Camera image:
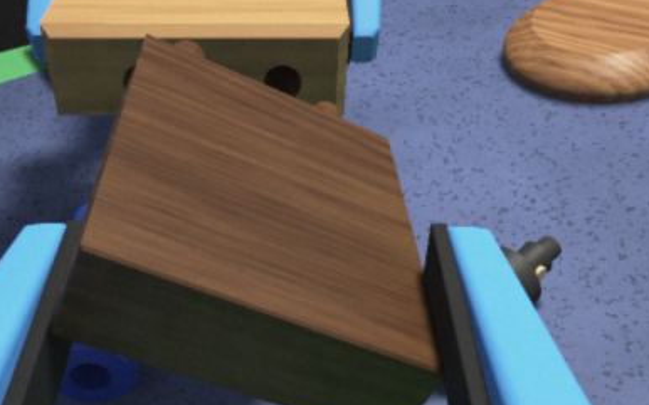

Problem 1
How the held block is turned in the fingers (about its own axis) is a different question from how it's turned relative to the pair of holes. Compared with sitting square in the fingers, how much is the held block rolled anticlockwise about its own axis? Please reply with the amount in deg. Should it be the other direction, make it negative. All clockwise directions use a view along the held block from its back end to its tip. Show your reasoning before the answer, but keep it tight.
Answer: Across its tip, its midline runs from (170, 49) to (338, 122)
Square in the fingers, that would run from (164, 88) to (349, 86)
So it's rolled about 25° clockwise
Final answer: -25
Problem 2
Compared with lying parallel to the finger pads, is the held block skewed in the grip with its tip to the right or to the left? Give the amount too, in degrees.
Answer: 2° left
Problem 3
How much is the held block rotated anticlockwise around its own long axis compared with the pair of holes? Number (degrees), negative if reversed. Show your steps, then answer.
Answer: Across its tip, its midline runs from (170, 49) to (338, 122)
Matched to the pair of holes, that would run from (164, 88) to (349, 86)
So it's rolled about 25° clockwise
Final answer: -25
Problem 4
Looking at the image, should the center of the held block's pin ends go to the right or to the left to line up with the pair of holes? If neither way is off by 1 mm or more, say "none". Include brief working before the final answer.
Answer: Tip at (257, 87), pair of holes at (212, 83)
Gap along the axis ≈ 10.1 mm
Pushed straight in, it lands at (258, 64)
Its miss has a component of 43.9 px to the right
Scale that way ≈ 4.94 px/mm
Offset = 43.9 / 4.94 = 8.9 mm
Final answer: left
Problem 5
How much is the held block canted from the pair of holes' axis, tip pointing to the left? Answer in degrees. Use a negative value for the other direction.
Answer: 1
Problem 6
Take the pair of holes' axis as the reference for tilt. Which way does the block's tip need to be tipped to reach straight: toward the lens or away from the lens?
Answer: Toward the lens, by 2°.
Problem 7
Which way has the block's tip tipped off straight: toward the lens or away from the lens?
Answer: Away from the lens, by 2°.
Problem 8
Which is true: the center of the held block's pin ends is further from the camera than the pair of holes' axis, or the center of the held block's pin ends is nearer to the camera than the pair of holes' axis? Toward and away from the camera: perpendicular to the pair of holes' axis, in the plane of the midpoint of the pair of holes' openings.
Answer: nearer
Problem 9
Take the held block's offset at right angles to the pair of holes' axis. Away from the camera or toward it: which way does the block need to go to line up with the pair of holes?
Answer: away
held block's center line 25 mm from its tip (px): (256, 151)
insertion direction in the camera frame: [0.00, -0.64, 0.77]
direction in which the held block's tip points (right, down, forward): [-0.02, -0.62, 0.79]
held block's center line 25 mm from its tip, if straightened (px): (253, 155)
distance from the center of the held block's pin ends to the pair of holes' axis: 10.3 mm
